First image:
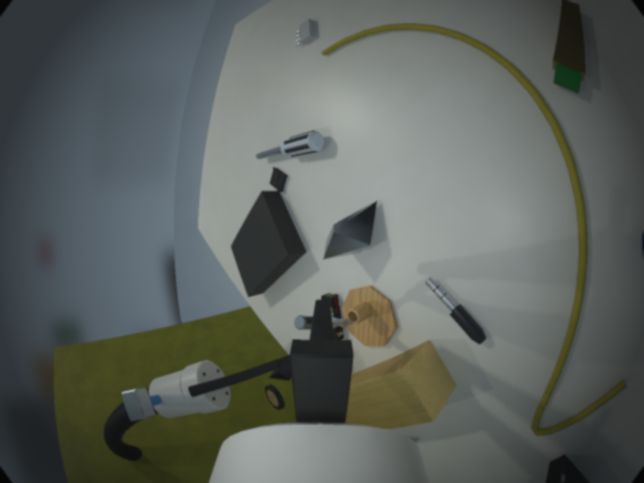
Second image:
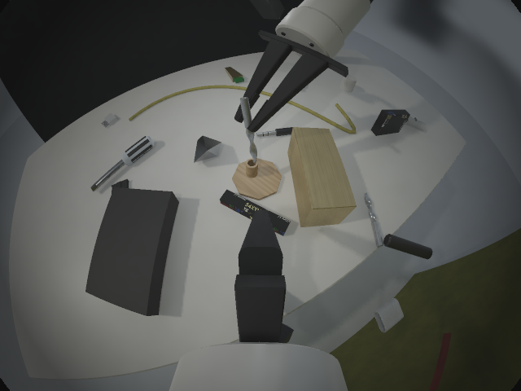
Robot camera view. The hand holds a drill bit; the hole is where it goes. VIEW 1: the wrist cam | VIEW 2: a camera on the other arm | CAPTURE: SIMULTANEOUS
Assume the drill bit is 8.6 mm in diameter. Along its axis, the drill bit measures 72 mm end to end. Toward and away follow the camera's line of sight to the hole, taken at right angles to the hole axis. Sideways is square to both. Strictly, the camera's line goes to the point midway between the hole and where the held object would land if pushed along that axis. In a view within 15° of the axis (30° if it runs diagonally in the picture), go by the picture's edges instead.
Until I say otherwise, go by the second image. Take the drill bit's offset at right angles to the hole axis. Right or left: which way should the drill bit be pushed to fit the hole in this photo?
It should be pushed to the left.
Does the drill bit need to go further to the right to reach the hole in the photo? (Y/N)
N
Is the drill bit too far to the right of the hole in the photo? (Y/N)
Y
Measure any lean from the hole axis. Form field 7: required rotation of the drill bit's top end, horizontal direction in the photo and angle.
Right, 10.1°
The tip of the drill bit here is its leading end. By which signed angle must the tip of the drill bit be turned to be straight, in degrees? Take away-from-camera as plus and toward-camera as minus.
+26.6°
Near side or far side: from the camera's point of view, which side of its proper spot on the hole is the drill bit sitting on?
Near side
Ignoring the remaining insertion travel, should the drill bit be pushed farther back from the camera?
Yes.
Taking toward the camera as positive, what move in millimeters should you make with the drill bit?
-2 mm
